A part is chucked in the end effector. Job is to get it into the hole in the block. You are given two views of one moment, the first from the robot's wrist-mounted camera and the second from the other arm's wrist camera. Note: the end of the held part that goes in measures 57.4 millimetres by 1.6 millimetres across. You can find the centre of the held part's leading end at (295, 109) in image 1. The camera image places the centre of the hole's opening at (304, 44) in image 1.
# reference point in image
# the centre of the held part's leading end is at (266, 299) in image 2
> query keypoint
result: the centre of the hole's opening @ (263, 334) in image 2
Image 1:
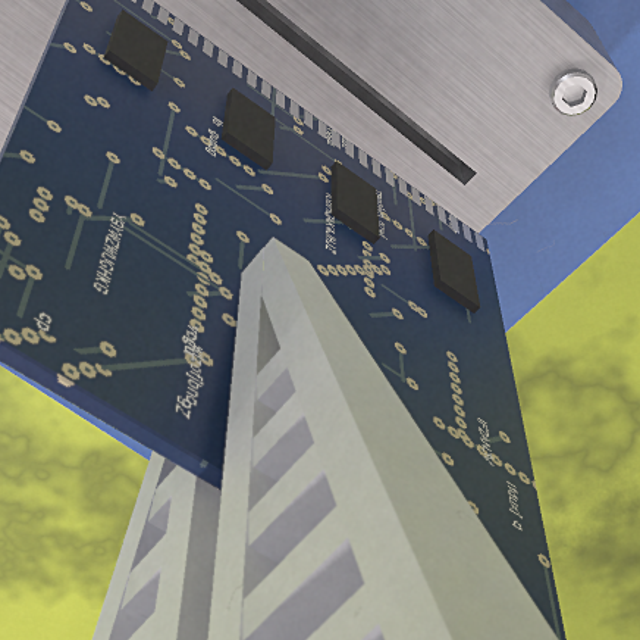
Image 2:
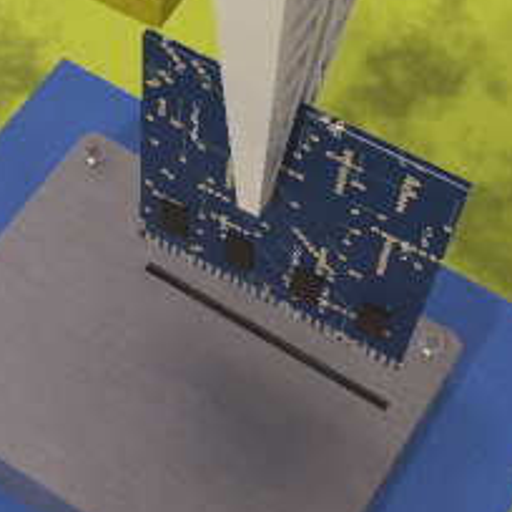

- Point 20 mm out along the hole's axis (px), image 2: (273, 287)
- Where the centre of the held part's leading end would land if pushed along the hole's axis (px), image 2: (258, 340)

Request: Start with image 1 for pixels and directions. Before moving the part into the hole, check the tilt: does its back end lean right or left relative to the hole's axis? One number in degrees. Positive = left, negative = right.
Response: 2

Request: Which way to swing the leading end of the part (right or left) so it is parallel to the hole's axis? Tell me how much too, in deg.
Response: 2° left
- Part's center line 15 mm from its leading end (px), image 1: (293, 171)
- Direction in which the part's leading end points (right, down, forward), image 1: [0.04, -0.58, 0.81]
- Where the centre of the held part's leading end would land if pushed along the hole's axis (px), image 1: (293, 53)

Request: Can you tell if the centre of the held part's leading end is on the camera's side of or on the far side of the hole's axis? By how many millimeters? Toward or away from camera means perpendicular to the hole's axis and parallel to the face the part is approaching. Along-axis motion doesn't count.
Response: 1.2 mm to the far side

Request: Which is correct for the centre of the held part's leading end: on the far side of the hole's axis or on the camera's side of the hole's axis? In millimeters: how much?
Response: 1.2 mm to the far side
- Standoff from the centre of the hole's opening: 17.7 mm
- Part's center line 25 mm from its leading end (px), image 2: (277, 238)

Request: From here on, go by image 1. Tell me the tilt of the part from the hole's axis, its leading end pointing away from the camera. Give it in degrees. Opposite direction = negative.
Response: -2

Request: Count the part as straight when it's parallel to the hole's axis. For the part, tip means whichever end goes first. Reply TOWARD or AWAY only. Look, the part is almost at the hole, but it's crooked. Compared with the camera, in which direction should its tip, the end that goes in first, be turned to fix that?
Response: AWAY

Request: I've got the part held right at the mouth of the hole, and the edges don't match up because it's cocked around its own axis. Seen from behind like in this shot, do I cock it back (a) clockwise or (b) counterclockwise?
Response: a

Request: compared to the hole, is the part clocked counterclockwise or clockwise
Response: counterclockwise

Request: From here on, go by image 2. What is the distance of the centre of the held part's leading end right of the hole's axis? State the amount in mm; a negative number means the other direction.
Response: -0.9
